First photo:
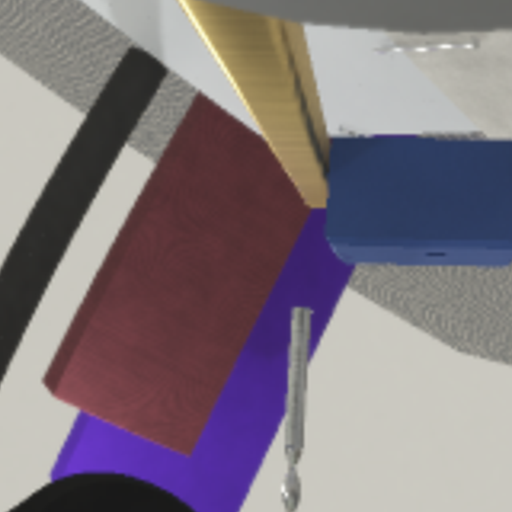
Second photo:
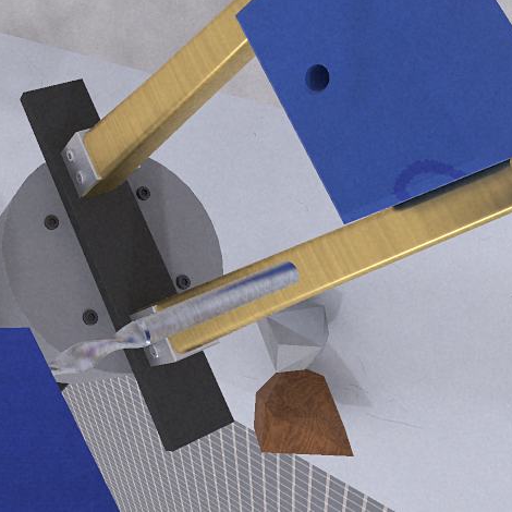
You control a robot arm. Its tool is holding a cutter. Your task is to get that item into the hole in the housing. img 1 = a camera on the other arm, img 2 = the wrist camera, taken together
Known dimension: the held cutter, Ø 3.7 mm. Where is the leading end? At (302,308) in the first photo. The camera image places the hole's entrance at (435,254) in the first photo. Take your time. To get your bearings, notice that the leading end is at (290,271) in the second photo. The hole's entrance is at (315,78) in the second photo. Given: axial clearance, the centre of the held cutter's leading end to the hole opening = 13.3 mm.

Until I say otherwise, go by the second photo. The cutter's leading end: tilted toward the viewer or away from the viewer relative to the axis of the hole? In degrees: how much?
Toward, 4°
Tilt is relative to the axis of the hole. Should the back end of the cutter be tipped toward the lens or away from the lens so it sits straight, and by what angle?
Toward the lens, 4°
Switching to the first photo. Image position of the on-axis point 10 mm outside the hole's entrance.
(434,301)
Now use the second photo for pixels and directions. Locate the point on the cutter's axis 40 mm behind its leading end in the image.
(61,365)
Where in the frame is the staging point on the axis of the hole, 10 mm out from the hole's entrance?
(271,88)
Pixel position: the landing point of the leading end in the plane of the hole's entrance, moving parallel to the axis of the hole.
(347,248)
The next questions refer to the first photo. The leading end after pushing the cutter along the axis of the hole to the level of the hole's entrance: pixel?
(306,242)
